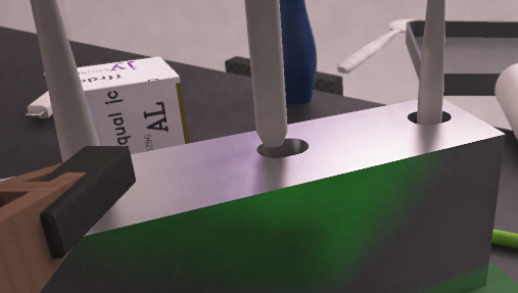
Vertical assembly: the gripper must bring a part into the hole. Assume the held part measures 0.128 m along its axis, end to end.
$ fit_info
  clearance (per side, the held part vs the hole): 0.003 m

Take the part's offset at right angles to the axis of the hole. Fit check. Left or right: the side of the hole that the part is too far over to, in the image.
Left
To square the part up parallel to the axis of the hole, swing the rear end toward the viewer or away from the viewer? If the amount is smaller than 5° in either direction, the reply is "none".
none
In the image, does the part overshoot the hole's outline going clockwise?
Yes.
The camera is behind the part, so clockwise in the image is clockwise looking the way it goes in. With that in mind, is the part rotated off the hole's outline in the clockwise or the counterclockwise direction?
It's rotated off in the clockwise direction.
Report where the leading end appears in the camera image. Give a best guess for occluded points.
(273, 144)
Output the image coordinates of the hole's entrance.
(283, 147)
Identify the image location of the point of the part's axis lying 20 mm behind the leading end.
(267, 75)
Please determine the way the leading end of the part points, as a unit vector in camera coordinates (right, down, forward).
[-0.04, 0.87, 0.49]
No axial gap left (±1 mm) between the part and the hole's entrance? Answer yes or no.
Yes
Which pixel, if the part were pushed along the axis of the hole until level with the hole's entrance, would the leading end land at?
(273, 146)
